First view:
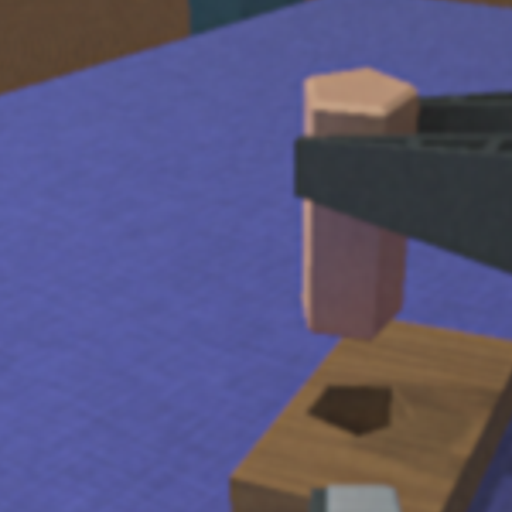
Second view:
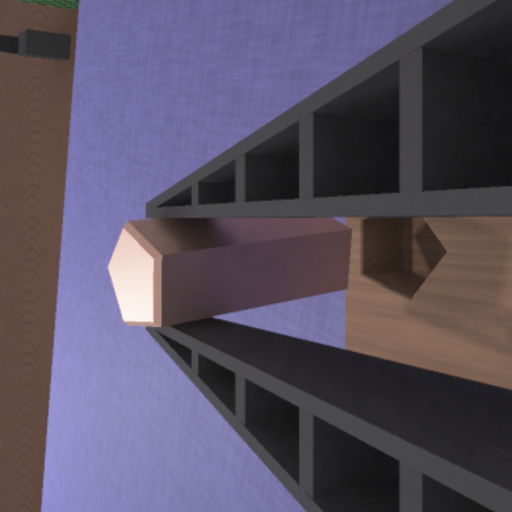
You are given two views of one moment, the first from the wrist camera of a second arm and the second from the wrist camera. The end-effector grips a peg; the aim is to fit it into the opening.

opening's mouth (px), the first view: (359, 406)
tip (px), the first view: (349, 316)
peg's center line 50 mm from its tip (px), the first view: (357, 102)
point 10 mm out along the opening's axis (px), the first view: (361, 369)
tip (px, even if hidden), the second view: (319, 250)
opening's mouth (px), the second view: (396, 248)
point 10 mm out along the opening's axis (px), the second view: (367, 249)
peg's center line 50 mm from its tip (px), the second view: (144, 277)
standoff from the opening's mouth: 2.3 cm
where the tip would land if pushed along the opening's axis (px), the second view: (384, 248)
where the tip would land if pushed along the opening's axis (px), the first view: (346, 403)
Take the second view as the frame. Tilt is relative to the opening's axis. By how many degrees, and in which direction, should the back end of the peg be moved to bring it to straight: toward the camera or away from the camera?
2°, away from the camera
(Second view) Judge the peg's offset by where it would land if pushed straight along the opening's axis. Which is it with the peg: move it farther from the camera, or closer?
Move it closer to the camera, 3 mm.
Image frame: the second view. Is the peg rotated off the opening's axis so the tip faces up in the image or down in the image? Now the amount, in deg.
up, 5°
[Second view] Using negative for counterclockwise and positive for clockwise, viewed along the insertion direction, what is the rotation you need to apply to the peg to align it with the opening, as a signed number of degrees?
+27°
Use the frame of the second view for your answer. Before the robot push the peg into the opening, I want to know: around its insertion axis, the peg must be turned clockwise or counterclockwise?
Clockwise
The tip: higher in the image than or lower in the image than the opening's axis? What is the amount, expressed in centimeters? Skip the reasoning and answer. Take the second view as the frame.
0.0 cm
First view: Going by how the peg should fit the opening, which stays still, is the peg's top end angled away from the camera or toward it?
The top end is angled 6 degrees toward the camera.
